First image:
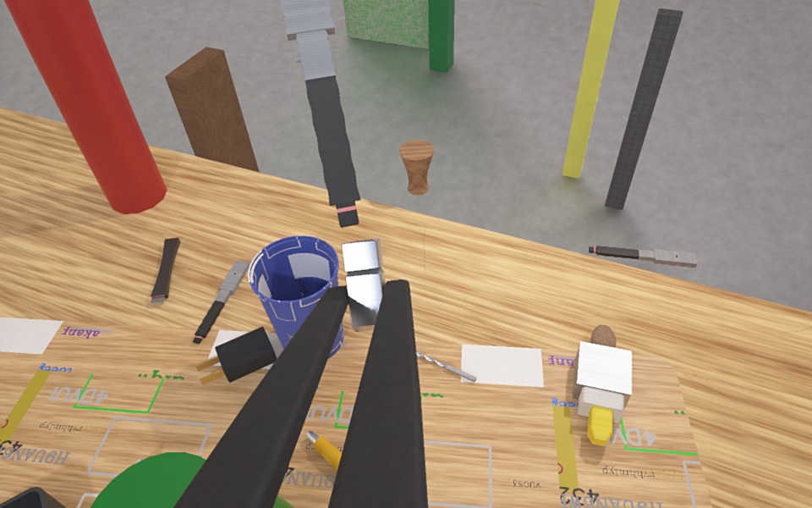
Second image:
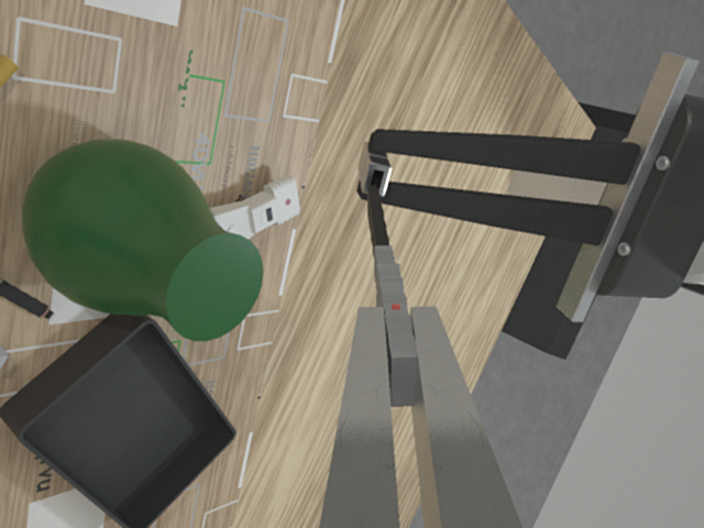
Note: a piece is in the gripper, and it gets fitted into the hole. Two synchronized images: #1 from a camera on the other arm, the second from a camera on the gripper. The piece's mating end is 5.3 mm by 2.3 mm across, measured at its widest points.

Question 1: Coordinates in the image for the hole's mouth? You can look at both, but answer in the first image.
[360, 240]
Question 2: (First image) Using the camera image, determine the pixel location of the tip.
[349, 226]
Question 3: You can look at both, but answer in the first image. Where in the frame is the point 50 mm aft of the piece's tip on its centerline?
[312, 40]
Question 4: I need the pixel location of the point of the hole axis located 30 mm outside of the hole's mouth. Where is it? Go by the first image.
[346, 127]
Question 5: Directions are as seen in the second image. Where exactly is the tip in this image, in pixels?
[371, 192]
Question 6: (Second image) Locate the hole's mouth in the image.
[376, 180]
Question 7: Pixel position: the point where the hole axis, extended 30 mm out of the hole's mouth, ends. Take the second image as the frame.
[387, 218]
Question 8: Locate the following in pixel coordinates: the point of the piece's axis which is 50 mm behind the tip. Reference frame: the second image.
[387, 284]
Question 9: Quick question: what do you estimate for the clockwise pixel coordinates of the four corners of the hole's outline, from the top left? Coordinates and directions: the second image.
[374, 169], [384, 171], [379, 190], [369, 188]
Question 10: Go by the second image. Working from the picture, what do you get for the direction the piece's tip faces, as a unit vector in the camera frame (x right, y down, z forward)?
[-0.04, -0.51, 0.86]
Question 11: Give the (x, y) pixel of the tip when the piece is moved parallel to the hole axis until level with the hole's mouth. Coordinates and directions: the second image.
[370, 187]
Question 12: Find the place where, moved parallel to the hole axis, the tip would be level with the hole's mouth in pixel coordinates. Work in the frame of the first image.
[351, 241]
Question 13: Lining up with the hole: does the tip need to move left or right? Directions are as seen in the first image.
right
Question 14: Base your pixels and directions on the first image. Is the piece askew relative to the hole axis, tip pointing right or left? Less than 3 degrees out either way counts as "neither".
right
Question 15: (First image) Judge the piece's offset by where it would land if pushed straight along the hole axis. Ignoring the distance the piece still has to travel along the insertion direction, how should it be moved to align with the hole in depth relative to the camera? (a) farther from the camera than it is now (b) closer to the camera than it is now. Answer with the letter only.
b
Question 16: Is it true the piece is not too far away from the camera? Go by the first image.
No
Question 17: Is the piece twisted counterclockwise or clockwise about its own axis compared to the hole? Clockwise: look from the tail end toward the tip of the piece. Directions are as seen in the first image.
counterclockwise
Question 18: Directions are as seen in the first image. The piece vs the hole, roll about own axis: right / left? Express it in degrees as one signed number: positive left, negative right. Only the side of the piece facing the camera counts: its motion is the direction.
-14
